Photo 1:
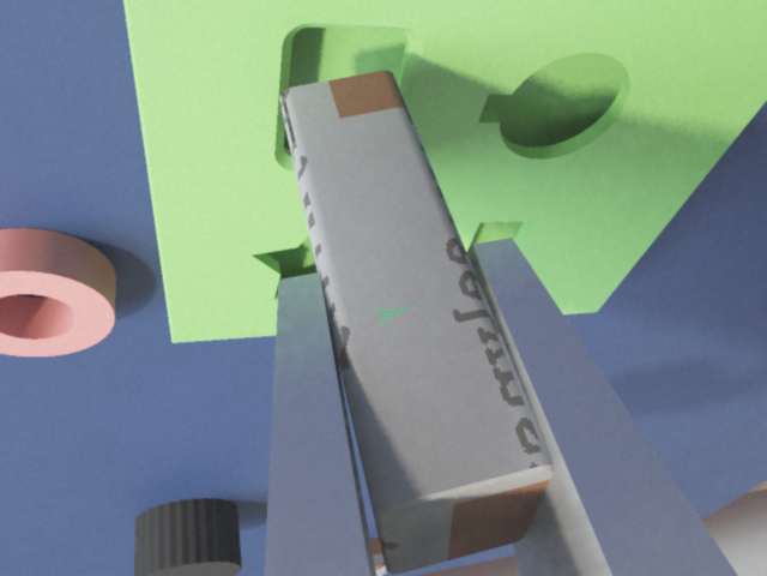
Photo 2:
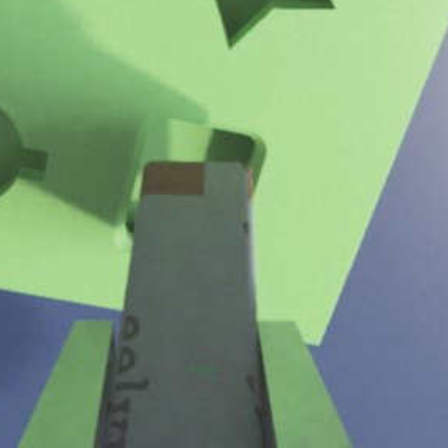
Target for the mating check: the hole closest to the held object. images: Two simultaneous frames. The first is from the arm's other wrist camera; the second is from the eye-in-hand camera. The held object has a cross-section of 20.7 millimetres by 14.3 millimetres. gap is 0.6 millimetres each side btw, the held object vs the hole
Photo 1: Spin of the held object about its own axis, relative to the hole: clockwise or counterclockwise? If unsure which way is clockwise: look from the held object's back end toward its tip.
counterclockwise
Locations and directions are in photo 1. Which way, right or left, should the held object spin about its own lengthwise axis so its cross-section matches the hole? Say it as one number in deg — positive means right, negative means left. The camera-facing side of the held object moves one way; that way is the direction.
13
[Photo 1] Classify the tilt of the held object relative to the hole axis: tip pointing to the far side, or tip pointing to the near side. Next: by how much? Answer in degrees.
2 degrees to the far side
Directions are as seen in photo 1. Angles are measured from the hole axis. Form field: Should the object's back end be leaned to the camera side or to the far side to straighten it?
The back end should be leaned 2° to the far side.
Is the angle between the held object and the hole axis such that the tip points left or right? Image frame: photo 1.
left
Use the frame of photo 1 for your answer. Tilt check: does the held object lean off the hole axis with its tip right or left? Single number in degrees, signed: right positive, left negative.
-3
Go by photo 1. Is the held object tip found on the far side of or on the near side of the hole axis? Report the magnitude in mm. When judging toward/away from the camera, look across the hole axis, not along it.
0.2 mm to the far side
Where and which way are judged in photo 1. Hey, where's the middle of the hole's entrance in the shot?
(344, 106)
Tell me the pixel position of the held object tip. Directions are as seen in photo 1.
(344, 143)
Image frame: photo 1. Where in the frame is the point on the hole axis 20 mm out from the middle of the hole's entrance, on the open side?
(371, 215)
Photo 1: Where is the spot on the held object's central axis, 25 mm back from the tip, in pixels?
(389, 291)
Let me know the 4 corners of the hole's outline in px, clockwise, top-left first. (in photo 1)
(294, 32), (415, 38), (383, 163), (283, 164)
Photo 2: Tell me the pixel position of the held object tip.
(196, 222)
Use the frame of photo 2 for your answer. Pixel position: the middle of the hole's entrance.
(188, 195)
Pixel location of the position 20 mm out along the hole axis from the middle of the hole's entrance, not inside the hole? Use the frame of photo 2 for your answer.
(188, 289)
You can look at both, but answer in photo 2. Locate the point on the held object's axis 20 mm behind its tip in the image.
(191, 333)
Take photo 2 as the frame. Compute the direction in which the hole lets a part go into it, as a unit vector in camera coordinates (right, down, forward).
[0.00, -0.45, 0.89]
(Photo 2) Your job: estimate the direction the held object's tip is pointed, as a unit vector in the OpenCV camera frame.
[0.04, -0.49, 0.87]
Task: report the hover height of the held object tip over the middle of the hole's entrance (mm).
6.9
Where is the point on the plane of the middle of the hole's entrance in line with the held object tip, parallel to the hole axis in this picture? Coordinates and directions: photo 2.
(196, 193)
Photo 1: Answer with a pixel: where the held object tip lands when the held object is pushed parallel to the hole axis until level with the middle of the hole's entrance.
(336, 109)
